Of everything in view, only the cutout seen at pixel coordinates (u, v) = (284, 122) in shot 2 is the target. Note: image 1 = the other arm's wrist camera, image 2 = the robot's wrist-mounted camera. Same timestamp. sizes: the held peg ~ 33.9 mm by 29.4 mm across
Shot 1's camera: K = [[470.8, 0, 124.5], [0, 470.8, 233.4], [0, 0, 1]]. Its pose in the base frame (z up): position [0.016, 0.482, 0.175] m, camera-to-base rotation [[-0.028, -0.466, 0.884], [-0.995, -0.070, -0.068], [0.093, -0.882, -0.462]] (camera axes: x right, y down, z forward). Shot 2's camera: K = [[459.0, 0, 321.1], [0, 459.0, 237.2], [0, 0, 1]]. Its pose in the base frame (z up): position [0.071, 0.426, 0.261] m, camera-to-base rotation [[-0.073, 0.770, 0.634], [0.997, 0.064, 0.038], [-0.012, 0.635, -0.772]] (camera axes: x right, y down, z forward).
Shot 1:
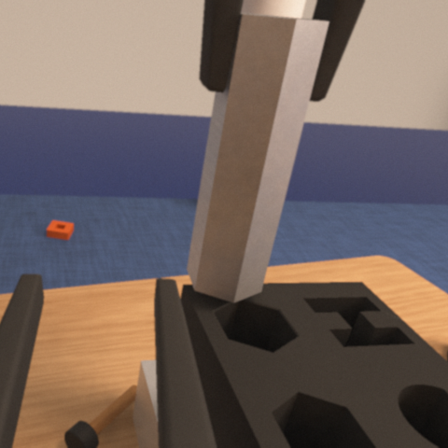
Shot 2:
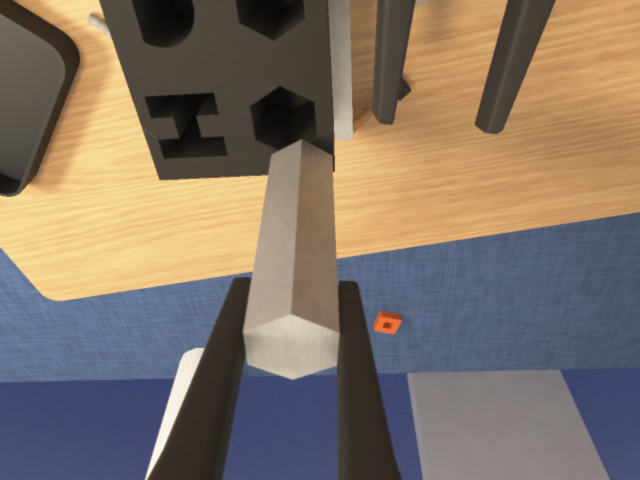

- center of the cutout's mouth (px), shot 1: [254, 323]
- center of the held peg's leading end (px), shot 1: [223, 280]
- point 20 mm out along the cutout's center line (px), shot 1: [266, 282]
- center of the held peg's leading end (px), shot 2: [301, 170]
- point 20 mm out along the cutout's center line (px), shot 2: [281, 142]
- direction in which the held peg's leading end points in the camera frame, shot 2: [0.00, -0.65, 0.76]
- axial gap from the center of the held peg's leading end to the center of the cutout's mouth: 5.5 mm
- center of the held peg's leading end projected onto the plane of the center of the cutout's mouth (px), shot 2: [302, 164]
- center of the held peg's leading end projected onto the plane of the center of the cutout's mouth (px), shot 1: [220, 290]
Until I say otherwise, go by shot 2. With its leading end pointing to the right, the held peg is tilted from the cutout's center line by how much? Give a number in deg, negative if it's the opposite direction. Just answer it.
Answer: -1
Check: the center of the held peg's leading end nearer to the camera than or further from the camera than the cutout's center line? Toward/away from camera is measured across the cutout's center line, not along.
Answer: further
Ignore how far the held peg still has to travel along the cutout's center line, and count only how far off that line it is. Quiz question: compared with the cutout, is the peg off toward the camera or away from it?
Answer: Away from it
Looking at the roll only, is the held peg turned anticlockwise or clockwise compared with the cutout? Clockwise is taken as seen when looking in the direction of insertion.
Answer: clockwise
